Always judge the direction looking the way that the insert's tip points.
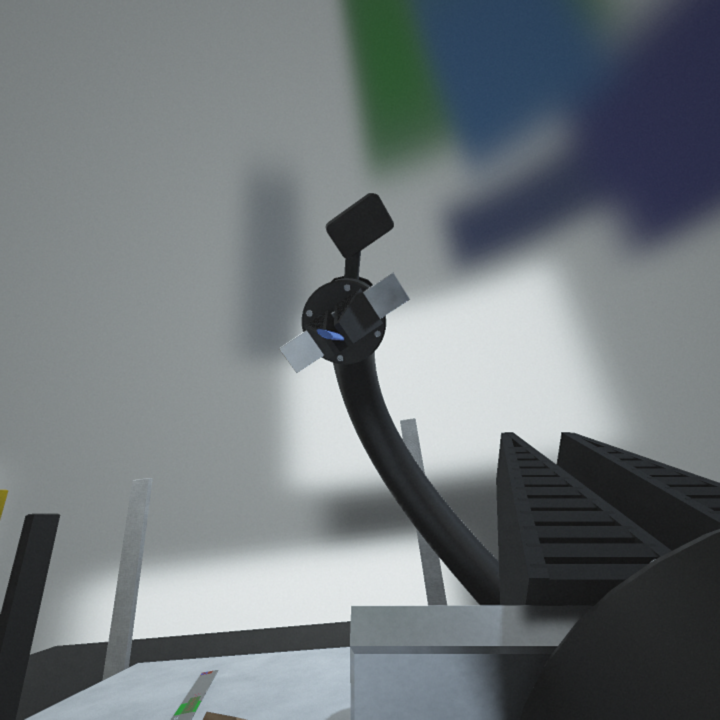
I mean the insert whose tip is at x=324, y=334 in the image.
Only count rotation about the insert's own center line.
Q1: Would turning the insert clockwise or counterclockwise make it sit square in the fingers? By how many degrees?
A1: counterclockwise, 32°
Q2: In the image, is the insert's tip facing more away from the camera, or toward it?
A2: toward
